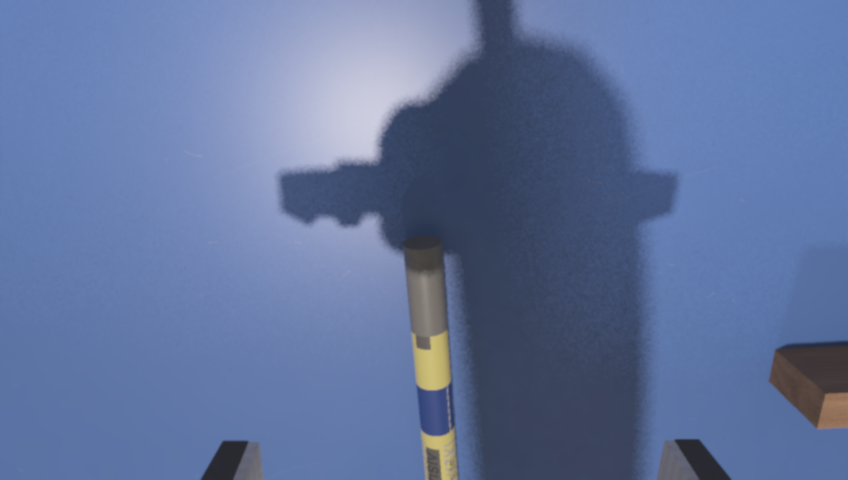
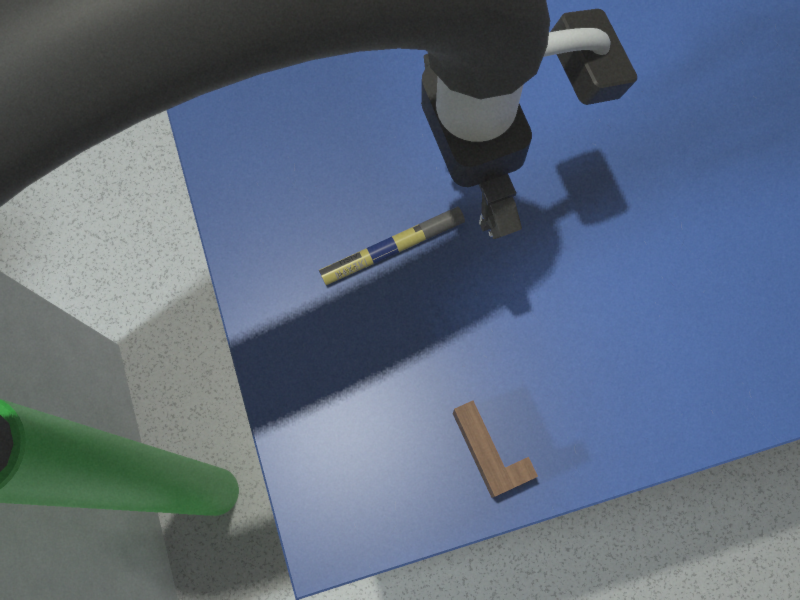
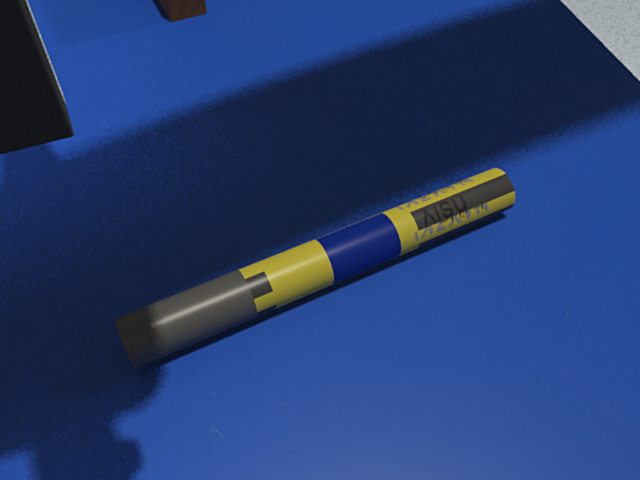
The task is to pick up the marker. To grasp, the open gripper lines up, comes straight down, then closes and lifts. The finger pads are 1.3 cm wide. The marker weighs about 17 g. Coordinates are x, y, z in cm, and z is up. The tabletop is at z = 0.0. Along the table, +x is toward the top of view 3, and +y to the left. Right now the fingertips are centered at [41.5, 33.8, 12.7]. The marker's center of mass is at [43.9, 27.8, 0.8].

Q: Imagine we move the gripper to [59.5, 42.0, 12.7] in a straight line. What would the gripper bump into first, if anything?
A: Nothing
